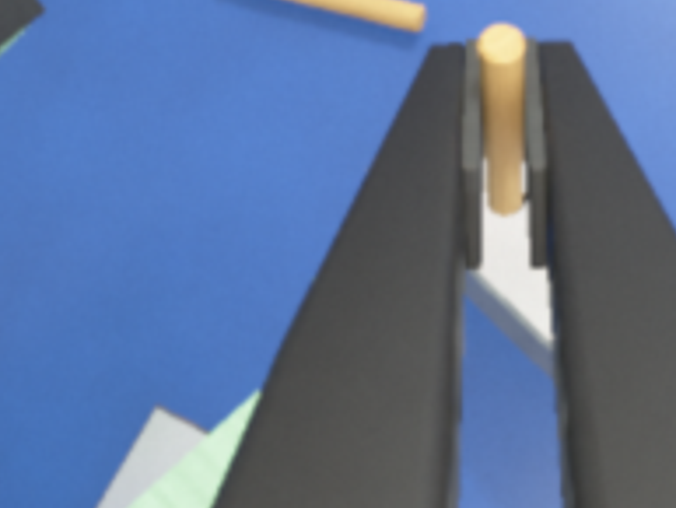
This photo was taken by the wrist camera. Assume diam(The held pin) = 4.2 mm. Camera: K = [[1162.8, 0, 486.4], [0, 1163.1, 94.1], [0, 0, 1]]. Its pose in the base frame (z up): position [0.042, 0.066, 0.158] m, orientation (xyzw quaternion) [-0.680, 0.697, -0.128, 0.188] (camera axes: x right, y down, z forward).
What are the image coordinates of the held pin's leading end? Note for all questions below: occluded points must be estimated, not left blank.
(504,201)

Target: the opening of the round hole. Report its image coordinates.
(507,198)

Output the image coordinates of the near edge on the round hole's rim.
(510,215)

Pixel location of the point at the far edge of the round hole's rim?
(504,182)

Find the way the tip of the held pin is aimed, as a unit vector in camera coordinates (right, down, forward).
[0.02, 0.50, 0.86]

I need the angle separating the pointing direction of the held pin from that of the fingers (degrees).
62

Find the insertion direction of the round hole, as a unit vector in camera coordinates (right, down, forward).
[0.09, 0.43, 0.90]

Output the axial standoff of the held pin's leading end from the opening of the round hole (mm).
11

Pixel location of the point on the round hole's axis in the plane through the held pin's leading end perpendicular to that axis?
(500,165)

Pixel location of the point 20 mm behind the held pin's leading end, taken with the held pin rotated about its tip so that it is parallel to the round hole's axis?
(490,132)

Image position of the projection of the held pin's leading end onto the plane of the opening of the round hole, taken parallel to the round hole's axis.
(511,233)

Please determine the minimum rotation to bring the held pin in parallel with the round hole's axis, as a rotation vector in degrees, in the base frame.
[-4, -4, 0]

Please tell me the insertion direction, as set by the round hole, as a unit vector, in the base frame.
[0.00, 0.00, -1.00]

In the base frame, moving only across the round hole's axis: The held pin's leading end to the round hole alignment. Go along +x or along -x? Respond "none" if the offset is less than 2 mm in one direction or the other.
+x

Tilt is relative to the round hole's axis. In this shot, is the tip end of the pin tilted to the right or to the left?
It's tilted to the left.

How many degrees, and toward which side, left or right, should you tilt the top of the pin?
4 degrees, left

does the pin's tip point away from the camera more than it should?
no

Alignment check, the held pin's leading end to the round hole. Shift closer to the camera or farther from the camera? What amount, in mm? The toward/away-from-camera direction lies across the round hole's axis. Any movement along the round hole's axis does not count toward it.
5 mm farther

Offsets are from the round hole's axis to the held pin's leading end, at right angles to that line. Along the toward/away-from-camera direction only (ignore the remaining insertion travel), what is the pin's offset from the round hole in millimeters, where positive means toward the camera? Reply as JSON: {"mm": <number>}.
{"mm": 5}
